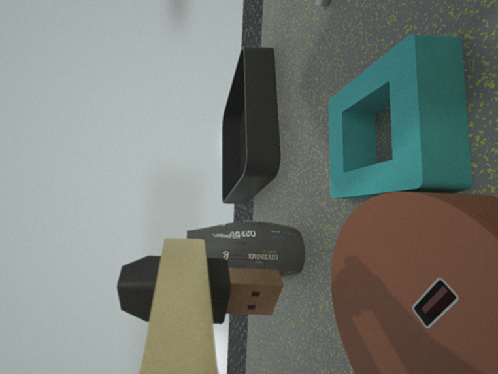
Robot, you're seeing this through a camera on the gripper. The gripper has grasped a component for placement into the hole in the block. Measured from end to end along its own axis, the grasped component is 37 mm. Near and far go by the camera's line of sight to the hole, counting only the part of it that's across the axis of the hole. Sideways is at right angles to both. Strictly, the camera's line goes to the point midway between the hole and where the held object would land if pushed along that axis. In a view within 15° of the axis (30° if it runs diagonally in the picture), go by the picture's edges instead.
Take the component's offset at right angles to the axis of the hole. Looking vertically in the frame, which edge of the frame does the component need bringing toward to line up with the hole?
The bottom edge

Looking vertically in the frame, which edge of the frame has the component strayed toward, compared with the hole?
The top edge

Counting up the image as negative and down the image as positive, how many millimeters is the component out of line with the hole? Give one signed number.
-1.2 mm

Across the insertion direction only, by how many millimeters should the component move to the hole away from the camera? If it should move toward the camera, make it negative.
+1.6 mm

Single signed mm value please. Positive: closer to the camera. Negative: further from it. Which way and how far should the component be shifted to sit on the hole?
-1.6

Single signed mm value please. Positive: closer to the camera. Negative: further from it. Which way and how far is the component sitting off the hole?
1.6
